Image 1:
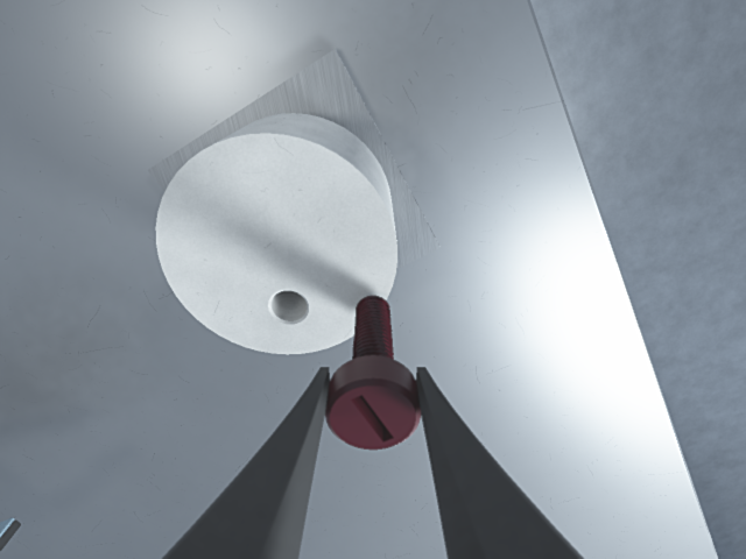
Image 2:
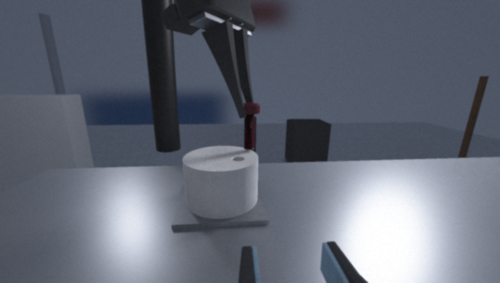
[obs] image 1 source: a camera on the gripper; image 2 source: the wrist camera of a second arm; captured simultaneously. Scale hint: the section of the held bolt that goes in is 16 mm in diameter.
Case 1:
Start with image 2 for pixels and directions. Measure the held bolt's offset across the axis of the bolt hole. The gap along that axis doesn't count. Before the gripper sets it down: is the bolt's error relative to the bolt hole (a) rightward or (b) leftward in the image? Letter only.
a
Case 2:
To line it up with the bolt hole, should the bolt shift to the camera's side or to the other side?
the camera's side
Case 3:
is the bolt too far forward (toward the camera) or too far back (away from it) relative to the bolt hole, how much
too far back, 35.3 mm
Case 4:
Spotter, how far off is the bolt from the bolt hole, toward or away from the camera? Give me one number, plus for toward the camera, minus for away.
-35.3 mm
